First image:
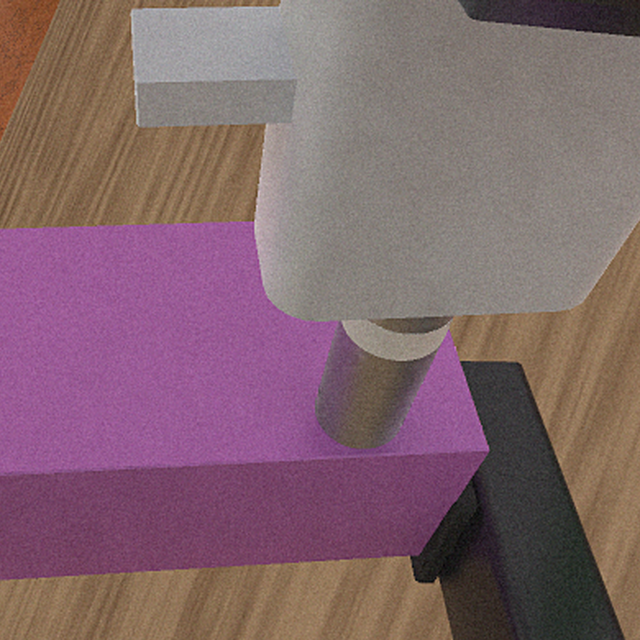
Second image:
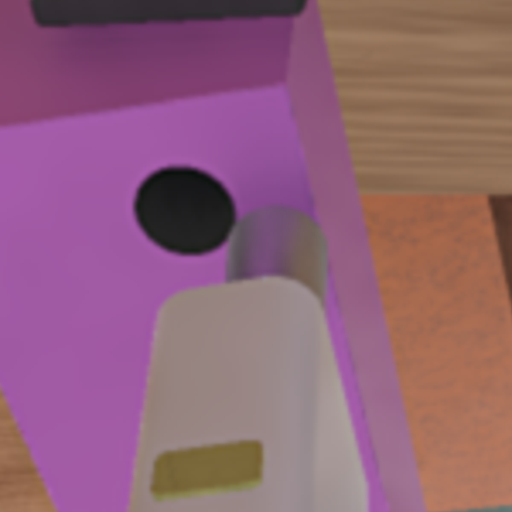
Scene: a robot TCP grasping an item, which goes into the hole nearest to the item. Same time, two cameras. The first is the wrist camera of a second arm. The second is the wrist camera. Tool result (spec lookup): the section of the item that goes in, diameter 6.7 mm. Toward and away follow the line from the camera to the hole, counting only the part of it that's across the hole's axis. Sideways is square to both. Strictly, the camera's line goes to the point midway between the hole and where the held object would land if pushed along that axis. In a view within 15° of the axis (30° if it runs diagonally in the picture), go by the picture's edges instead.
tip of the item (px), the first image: (357, 413)
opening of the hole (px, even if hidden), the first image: (369, 364)
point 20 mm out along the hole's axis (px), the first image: (442, 159)
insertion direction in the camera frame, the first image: [-0.03, 0.54, 0.84]
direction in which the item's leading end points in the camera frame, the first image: [-0.02, 0.52, 0.86]
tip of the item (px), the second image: (278, 247)
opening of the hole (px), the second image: (185, 211)
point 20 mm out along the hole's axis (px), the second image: (150, 404)
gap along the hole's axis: 1.8 mm
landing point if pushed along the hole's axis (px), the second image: (280, 232)
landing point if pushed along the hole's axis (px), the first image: (353, 426)
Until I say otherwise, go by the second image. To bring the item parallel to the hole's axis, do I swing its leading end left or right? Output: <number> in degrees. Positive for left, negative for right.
-1
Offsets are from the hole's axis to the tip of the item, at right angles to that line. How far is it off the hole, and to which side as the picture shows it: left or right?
6.5 mm to the right
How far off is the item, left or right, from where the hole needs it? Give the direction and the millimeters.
6.5 mm right
